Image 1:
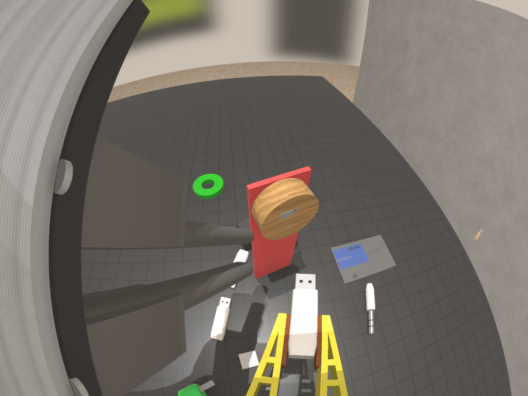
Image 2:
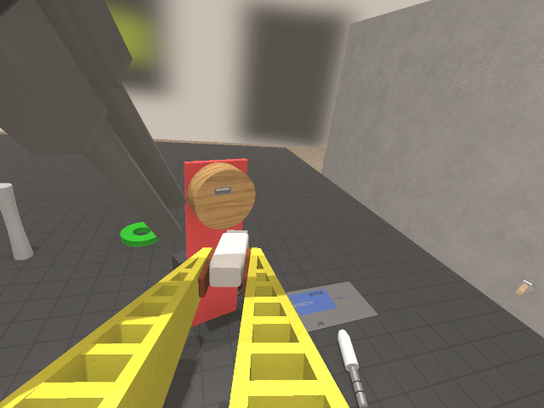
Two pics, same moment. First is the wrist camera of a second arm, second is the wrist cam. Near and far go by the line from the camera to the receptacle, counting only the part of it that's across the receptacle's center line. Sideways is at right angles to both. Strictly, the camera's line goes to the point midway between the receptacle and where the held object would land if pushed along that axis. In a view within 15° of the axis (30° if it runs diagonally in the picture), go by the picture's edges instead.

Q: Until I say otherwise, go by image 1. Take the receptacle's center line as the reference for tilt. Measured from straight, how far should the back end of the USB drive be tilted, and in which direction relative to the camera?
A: 24°, away from the camera
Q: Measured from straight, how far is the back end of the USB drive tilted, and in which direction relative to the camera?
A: 24°, toward the camera
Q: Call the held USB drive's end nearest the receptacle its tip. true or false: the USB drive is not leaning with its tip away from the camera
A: false
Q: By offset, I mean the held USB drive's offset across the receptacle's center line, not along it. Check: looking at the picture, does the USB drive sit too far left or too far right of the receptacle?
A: Too far left
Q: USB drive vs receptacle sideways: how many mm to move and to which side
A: 11.3 mm, right
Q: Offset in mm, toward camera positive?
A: -6.0 mm
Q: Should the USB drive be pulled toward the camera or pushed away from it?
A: pulled
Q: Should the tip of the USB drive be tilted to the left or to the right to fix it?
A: The tip should be tilted to the left.
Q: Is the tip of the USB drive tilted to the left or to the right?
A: The tip is tilted to the right.
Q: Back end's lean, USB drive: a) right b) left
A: b
